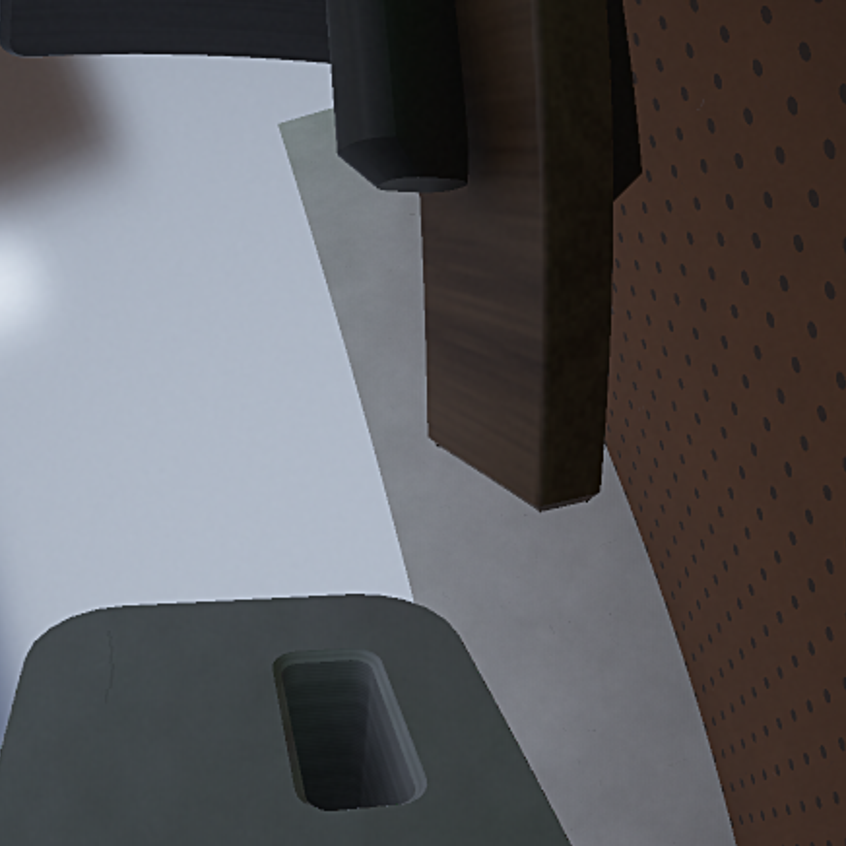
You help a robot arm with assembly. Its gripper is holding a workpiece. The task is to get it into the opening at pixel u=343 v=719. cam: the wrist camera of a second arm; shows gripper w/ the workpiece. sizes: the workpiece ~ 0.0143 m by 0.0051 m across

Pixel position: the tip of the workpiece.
(507, 471)
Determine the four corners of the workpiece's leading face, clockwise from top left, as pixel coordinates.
(436, 446), (481, 438), (589, 502), (539, 513)
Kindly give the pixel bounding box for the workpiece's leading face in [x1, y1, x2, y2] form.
[436, 438, 589, 513]
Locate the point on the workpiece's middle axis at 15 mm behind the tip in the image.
(509, 247)
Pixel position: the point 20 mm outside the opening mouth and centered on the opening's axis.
(357, 441)
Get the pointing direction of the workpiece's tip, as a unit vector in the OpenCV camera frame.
[0.08, 0.87, 0.49]
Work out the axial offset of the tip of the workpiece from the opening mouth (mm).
16.3
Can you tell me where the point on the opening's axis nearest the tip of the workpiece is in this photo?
(354, 500)
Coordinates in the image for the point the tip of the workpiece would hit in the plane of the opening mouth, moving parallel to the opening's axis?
(478, 672)
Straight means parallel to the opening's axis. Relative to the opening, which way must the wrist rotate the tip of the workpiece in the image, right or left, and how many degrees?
Left, 5 degrees
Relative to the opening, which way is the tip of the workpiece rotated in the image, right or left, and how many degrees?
Right, 5 degrees
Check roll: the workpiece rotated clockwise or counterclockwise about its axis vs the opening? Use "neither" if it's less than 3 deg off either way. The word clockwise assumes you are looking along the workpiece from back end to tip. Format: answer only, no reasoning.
Counterclockwise
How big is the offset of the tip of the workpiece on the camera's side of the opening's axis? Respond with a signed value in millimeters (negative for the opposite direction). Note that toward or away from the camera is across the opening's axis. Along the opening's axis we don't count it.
-7.6
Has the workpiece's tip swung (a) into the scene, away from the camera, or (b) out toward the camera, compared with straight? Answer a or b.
a
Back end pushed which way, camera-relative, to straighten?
Away from the camera.
